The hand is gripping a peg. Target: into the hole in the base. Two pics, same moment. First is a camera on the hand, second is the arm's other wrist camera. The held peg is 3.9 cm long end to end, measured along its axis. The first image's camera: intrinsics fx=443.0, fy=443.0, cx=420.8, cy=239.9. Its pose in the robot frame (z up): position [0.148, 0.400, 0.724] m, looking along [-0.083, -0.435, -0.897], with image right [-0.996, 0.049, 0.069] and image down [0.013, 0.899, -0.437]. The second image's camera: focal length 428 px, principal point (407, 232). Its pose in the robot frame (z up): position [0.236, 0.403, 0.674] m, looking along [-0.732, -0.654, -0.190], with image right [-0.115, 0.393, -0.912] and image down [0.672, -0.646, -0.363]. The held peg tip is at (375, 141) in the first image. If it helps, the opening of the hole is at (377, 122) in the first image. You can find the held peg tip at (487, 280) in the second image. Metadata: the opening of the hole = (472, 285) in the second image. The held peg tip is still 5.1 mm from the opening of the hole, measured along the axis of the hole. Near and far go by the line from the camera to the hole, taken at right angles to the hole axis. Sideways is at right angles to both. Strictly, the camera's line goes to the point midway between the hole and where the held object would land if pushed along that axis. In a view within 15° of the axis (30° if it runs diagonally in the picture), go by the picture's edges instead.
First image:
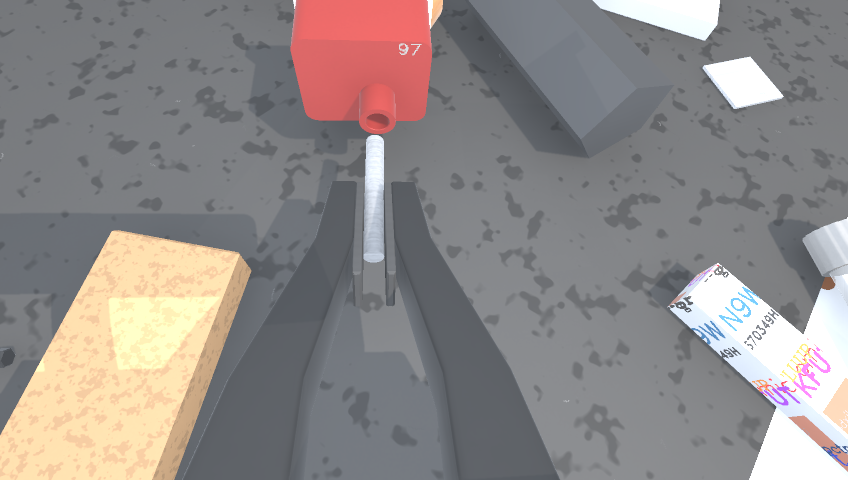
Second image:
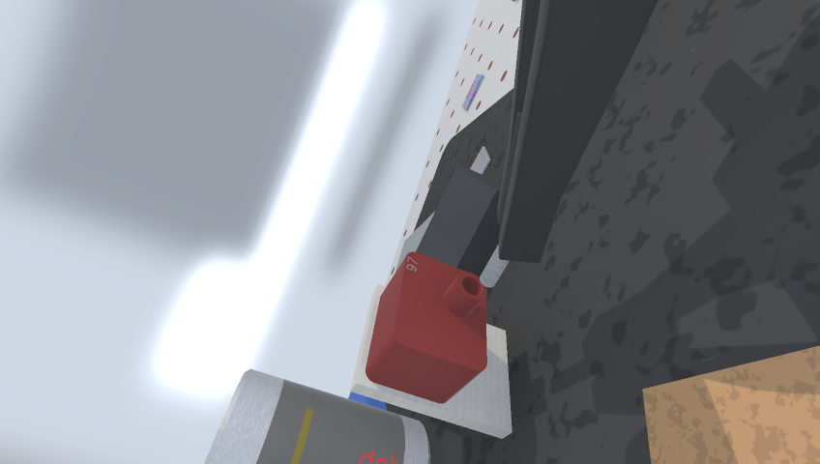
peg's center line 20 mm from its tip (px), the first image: (374, 194)
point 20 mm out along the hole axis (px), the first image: (377, 181)
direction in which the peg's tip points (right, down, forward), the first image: [-0.05, -0.81, 0.58]
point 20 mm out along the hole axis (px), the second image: (508, 245)
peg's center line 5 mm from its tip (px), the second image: (493, 270)
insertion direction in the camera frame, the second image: [-0.39, 0.65, 0.65]
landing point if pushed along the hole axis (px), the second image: (478, 290)
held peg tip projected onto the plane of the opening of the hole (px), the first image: (375, 127)

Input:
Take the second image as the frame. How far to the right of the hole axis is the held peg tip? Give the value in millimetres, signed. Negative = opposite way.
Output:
+2.3

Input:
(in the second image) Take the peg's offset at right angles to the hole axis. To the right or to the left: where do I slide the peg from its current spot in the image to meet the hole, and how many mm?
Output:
To the left, 2.3 mm

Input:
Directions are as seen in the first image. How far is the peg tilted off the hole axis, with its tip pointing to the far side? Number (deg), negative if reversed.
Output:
+10
